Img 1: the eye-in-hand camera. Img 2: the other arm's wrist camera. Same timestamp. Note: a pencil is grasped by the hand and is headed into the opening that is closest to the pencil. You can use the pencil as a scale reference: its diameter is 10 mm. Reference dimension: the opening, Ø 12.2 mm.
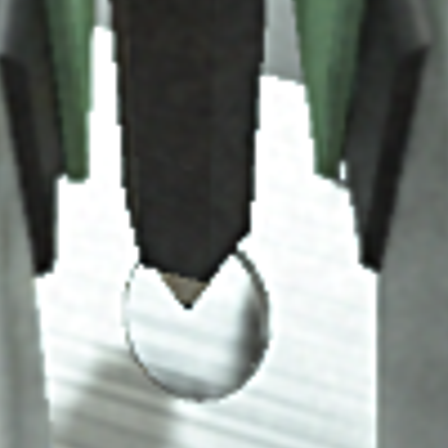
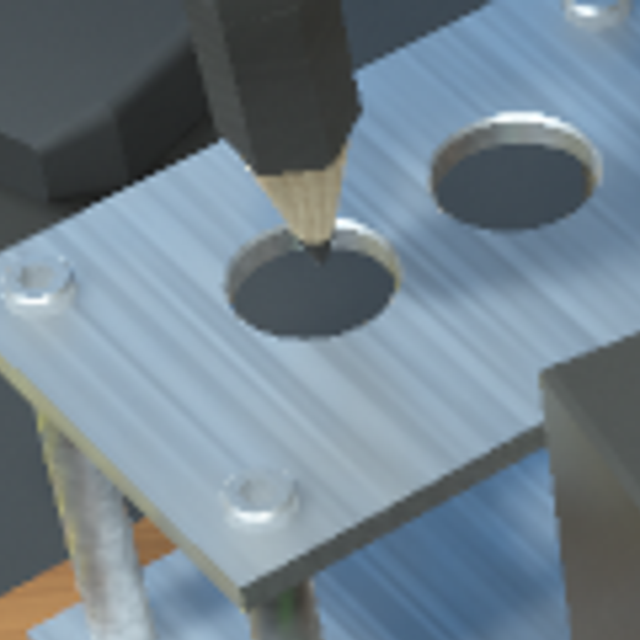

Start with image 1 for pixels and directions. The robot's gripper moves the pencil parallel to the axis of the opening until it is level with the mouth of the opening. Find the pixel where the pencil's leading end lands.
(183, 310)
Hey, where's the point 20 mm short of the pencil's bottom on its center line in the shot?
(186, 183)
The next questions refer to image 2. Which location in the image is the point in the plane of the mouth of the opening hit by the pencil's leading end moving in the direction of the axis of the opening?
(325, 285)
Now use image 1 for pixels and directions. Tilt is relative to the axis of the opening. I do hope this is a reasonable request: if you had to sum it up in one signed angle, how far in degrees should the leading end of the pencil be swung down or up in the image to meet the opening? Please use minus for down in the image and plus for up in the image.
+10°
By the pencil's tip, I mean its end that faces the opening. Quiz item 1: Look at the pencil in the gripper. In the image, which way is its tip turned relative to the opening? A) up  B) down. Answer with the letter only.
B
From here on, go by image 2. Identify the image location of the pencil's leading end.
(321, 258)
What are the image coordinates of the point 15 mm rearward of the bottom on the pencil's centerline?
(289, 121)
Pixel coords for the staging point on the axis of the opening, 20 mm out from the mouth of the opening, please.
(271, 45)
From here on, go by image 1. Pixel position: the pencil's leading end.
(187, 304)
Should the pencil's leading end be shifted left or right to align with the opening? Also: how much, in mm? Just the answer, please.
1 mm right
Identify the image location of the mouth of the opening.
(197, 311)
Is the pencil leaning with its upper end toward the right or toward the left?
Its upper end is leaning toward the left.
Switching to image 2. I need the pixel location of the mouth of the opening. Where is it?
(312, 278)
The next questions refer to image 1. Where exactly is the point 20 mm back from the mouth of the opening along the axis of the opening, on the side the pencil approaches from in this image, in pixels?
(240, 245)
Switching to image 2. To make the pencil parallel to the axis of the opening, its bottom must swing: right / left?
left
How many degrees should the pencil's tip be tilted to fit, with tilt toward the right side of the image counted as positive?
-2°
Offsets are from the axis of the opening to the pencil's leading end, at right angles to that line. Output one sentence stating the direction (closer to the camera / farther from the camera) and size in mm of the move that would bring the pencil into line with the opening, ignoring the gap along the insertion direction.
Move it 1 mm farther from the camera.
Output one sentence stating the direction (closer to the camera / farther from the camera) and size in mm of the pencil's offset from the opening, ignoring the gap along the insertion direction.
The pencil is 1 mm closer to the camera.
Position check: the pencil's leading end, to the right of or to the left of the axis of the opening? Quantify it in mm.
1 mm right
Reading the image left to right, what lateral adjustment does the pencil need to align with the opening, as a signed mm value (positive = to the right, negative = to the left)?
-1 mm
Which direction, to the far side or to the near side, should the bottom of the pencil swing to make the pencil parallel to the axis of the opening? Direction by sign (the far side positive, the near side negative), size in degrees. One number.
-13
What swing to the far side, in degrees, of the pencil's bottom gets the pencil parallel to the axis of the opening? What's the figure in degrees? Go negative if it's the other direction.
-13
